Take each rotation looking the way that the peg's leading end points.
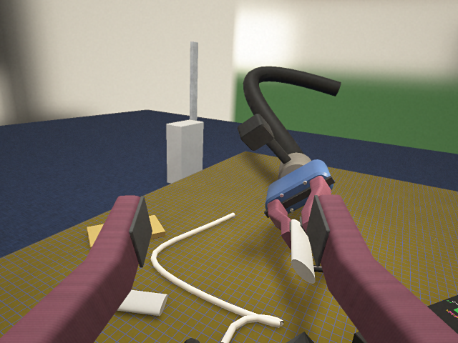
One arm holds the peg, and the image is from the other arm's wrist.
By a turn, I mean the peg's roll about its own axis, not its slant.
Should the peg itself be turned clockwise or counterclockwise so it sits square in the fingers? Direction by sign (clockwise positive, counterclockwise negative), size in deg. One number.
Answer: -8
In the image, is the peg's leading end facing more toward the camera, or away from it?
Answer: toward
